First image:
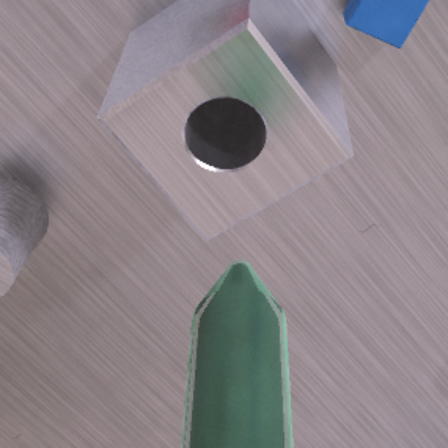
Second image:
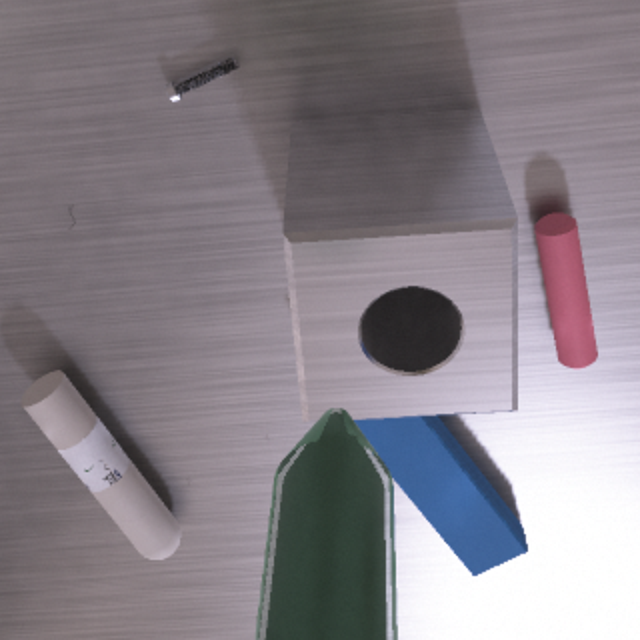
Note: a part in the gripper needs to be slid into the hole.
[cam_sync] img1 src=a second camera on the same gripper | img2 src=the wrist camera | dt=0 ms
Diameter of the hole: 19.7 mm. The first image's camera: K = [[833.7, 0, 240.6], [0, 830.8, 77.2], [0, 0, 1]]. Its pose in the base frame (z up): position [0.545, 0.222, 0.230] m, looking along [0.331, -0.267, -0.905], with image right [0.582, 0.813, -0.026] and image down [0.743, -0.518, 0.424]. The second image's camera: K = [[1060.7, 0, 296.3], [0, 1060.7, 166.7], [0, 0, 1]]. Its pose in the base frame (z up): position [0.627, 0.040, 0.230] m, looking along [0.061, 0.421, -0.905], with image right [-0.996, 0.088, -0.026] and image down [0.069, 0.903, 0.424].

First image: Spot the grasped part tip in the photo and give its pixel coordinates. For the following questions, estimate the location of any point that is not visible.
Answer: (239, 268)

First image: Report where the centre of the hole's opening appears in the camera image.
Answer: (225, 135)

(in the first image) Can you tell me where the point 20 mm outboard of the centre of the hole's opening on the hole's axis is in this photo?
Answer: (221, 180)

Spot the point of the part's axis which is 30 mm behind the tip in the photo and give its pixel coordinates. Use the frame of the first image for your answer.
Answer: (238, 377)

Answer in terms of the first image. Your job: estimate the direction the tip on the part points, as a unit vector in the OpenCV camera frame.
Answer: [0.01, -0.45, 0.89]

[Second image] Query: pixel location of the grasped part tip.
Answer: (336, 418)

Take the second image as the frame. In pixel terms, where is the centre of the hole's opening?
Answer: (411, 332)

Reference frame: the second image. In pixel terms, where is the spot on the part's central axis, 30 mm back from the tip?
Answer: (330, 553)

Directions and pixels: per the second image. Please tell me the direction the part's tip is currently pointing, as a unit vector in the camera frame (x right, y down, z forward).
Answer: [0.06, -0.42, 0.90]

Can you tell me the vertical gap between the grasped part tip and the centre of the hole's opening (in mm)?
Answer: 31.5 mm

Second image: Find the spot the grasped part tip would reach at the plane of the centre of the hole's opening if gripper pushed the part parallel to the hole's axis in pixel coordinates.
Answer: (335, 315)

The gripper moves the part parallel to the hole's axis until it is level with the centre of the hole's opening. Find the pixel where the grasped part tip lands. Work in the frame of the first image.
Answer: (243, 187)

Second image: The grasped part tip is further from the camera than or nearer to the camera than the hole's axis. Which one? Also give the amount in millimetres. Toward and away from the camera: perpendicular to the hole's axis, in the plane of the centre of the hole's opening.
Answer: nearer, 5.0 mm

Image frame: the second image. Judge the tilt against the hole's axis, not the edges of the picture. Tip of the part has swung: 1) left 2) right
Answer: 2

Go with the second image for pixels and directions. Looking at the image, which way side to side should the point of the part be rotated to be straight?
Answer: Left

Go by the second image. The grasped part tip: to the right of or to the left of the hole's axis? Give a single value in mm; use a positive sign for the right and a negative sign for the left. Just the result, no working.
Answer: -14.5

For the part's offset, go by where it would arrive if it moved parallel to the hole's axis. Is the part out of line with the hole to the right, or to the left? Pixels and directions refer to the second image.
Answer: left
